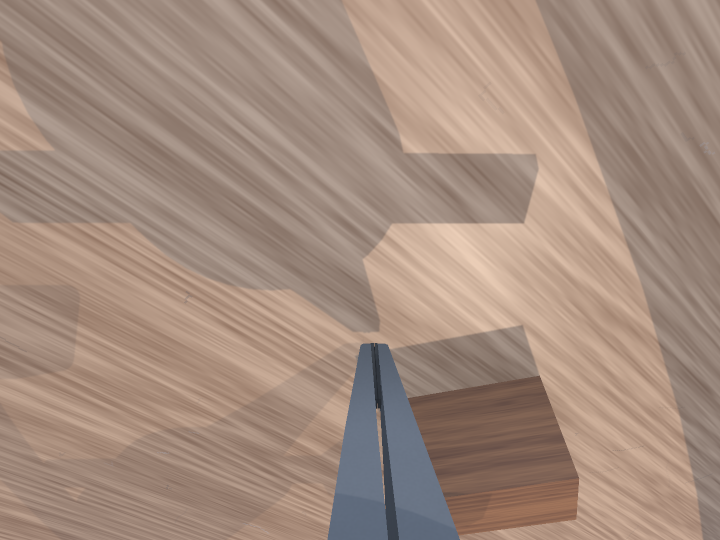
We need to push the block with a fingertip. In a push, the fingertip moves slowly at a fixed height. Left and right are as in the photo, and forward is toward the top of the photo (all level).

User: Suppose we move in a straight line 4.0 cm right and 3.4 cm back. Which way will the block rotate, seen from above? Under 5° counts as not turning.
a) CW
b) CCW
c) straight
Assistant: a
